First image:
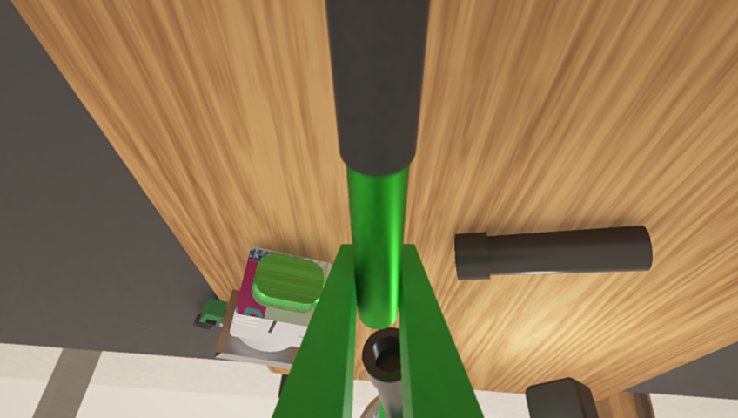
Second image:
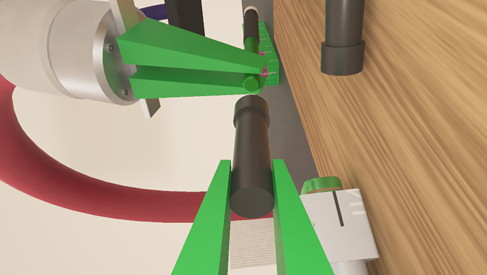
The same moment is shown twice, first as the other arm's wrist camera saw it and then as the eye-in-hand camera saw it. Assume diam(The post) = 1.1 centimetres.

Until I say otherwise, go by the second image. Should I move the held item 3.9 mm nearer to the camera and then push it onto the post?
No. That move goes the wrong way. Tilt the held item's back end 6° further from the camera, pivoting on its leading end. Move the held item 3.9 mm further from the camera. Then push it straight on.
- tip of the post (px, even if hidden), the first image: (377, 311)
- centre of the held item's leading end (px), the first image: (389, 353)
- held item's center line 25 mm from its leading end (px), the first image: (395, 378)
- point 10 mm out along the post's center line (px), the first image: (377, 326)
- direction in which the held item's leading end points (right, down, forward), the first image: [-0.12, -0.62, -0.78]
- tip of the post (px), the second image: (251, 85)
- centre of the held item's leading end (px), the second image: (251, 109)
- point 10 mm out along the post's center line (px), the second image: (251, 93)
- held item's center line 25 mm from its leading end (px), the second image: (251, 136)
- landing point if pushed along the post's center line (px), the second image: (251, 79)
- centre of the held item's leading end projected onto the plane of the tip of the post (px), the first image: (392, 312)

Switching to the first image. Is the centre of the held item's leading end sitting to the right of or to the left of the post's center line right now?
right

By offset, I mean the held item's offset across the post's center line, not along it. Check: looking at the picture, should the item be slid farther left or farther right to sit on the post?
Farther left
